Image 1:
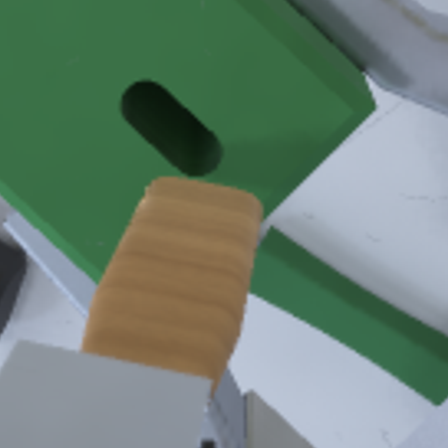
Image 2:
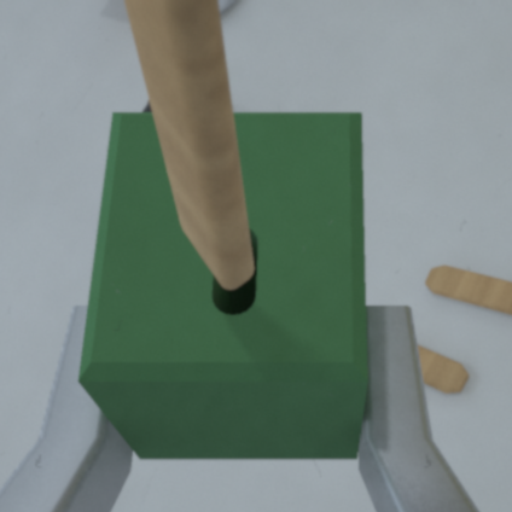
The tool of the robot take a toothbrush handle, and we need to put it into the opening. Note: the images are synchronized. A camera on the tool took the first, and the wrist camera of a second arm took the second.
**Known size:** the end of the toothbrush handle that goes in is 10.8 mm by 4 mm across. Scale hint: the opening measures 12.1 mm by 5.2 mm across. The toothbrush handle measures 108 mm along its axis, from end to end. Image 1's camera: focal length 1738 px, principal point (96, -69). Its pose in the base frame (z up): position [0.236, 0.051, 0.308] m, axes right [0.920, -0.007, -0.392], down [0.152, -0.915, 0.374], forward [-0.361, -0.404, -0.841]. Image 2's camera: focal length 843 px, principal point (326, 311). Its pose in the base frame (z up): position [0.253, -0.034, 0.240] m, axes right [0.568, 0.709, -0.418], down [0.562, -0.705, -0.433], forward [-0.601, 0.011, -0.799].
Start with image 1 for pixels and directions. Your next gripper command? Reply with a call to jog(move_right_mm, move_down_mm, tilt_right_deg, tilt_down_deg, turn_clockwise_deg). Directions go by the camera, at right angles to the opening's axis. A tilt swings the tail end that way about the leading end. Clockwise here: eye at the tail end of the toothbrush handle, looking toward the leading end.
jog(-3.6, -3.7, 4, 4, 34)

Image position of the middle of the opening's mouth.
(171, 128)

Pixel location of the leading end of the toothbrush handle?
(206, 195)

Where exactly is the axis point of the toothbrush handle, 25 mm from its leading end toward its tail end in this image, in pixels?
(184, 261)

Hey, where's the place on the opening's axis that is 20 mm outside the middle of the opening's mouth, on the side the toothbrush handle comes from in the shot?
(165, 183)

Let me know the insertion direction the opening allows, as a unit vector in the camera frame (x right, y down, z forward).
[0.07, -0.13, 0.99]

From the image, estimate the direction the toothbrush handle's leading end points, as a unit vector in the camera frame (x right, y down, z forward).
[0.13, -0.06, 0.99]

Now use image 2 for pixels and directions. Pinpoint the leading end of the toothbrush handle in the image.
(221, 266)

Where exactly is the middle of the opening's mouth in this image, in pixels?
(235, 268)

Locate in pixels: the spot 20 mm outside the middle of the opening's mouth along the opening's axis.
(215, 175)

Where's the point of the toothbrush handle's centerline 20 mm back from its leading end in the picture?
(195, 137)

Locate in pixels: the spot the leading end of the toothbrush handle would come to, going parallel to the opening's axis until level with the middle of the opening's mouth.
(231, 308)

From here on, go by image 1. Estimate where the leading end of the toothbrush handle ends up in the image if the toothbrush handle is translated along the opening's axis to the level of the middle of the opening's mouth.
(207, 165)

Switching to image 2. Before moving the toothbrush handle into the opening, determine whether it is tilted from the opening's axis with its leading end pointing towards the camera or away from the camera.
towards

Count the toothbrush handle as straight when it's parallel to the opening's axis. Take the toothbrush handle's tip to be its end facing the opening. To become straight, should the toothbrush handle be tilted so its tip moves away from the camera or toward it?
It should be tilted so its tip moves away from the camera.
